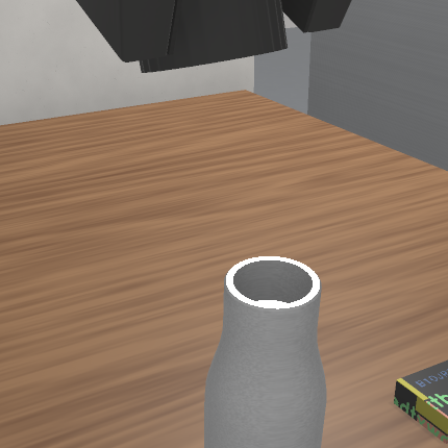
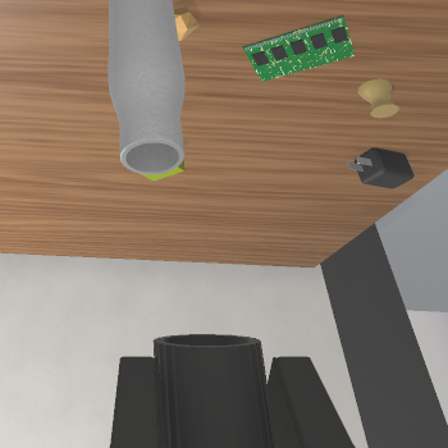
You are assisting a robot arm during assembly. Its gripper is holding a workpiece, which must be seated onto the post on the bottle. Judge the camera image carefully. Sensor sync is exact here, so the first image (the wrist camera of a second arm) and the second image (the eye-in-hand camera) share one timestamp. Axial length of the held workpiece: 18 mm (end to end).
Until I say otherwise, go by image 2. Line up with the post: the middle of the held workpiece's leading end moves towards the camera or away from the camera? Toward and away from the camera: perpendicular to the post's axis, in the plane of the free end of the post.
Towards
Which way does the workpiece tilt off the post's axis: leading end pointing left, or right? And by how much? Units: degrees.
Right, 2°
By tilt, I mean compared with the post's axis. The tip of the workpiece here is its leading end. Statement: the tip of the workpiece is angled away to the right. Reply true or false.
true
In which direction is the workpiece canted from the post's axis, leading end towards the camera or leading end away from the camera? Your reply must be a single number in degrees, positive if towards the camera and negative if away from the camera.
19
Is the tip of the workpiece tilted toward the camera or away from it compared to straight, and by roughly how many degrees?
Toward the camera, 19°
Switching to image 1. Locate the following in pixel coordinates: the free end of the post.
[272, 281]
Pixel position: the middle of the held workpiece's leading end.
[214, 60]
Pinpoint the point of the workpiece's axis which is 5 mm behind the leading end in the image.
[209, 30]
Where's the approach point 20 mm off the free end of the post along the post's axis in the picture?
[278, 195]
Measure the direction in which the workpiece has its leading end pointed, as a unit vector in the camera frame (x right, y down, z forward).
[0.16, 0.94, 0.31]
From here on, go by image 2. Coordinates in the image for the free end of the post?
[152, 158]
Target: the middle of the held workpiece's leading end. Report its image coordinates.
[206, 340]
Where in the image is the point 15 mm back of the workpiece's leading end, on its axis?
[213, 420]
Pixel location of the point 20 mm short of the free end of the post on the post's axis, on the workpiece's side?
[157, 221]
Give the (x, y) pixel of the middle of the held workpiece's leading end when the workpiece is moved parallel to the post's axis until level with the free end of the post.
[183, 170]
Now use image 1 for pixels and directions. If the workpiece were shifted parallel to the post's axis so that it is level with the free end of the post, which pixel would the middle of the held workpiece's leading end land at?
[211, 278]
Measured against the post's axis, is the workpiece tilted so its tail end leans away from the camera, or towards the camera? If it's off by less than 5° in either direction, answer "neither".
Away
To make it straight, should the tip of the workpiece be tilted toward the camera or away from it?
The tip should be tilted 16° away from the camera.
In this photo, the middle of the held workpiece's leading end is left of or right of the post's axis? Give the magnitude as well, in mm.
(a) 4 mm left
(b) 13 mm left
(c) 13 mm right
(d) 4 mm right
b
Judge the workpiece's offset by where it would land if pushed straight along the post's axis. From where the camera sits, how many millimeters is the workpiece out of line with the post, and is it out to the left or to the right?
13 mm, to the left
